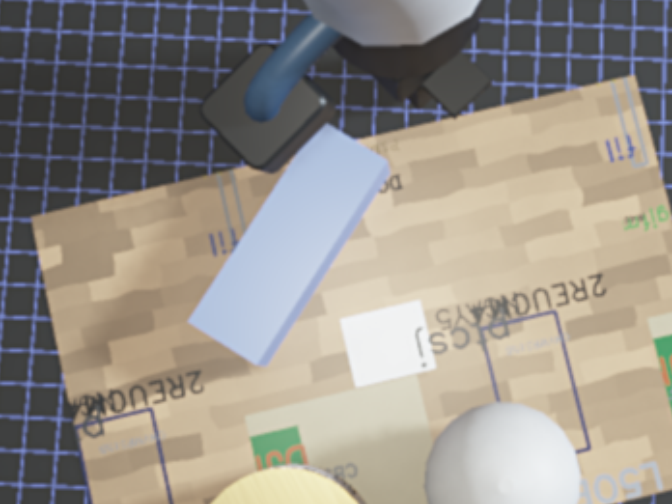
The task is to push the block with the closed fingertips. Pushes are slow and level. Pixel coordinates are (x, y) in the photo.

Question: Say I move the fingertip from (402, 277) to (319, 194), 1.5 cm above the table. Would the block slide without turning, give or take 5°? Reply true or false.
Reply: false
